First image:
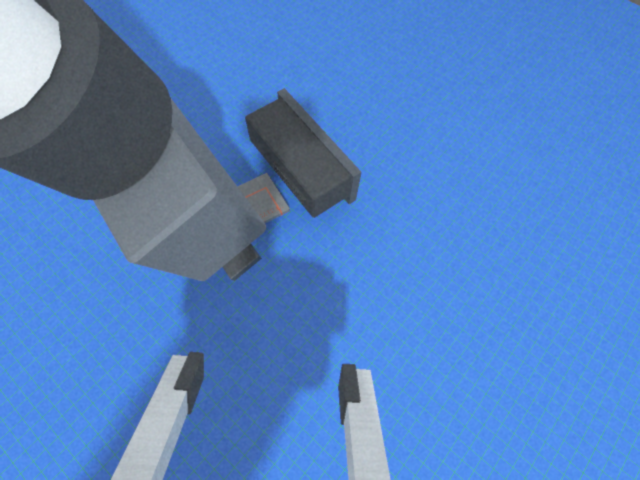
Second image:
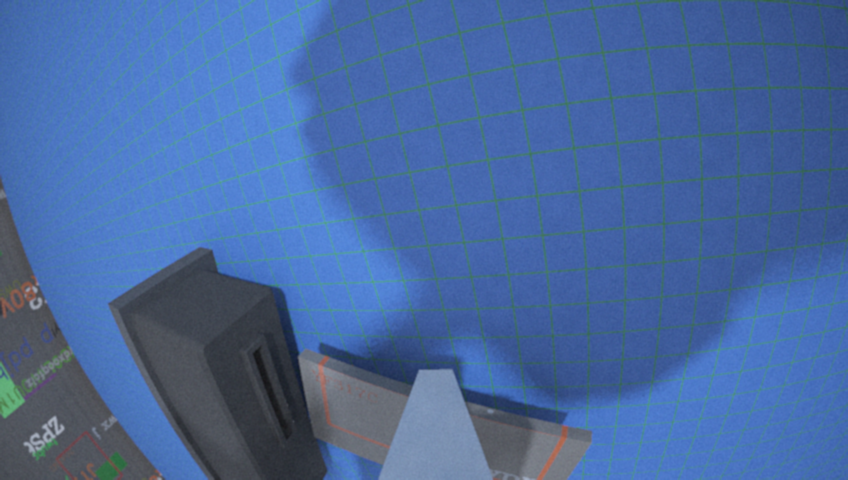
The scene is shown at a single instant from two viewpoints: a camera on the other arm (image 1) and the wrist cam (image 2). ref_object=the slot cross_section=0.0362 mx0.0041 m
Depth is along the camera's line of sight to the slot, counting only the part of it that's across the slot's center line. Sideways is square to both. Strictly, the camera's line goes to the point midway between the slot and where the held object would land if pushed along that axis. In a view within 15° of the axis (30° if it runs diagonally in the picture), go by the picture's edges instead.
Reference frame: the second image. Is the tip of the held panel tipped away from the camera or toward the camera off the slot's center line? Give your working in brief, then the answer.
If it were straight, the held panel would be seen about 61° from end-on
It's seen about 65° from end-on
Its back end leans 65 - 61 = 4° away from the camera, so its tip points toward the camera
=> Toward
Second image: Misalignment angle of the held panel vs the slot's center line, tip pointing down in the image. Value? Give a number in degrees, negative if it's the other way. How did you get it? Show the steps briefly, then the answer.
Tip at [309, 397]
50 mm back along its center line: [483, 457]
If it were straight, that would be at [485, 446]
The difference has a component of 11.2 px down in the image
At about 3.88 px/mm, that's 11.2 / 3.88 = 2.9 mm
Its back end leans asin(2.9 / 50) = 3° that way, so its tip points up in the image
=> -3
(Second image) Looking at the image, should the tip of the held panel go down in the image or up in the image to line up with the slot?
Down
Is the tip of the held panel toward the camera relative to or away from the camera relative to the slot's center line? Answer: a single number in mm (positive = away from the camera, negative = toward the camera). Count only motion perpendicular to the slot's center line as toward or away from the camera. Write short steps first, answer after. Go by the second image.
The second image: tip at [309, 397], slot at [274, 397]
The first image: tip at [278, 191], slot at [288, 183]
Let g be the gap along the axis, d the offset away from the second image's camera, and s the offset downward in the second image
s ≈ -3.8 mm
In the second image it looks 9.2 mm out along the axis: 0.83 g + 0.56 d + 0.01 s = 9.2
In the first image it looks 1.1 mm across the axis (down is positive): -0.45 d - 0.9 s = 1.1
Solving: g = 7.7 mm, d = 5.2 mm
=> 5.2
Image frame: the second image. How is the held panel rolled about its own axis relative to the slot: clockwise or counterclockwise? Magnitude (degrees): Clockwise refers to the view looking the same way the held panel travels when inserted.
0 degrees
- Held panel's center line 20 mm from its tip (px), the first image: [253, 203]
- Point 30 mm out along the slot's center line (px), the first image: [253, 204]
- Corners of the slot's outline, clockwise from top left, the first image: [274, 165], [302, 200], [302, 202], [274, 168]
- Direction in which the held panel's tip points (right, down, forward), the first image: [0.86, -0.45, 0.23]
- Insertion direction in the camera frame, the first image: [0.81, -0.53, 0.26]
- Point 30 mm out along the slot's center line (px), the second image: [370, 432]
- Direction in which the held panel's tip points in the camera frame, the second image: [-0.94, -0.21, 0.27]
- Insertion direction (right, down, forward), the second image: [-0.94, -0.12, 0.31]
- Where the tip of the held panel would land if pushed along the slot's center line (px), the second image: [287, 389]
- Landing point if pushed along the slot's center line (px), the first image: [287, 186]
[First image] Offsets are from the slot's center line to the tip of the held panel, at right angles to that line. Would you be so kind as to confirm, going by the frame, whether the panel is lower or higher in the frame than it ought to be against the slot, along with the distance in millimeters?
Lower, 1.1 mm
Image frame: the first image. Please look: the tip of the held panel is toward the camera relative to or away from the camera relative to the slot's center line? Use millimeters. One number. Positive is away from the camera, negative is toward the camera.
6.2
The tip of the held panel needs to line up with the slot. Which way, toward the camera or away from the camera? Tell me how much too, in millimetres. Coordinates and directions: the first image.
Toward, 6.2 mm
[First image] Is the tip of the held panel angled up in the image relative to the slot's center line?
No
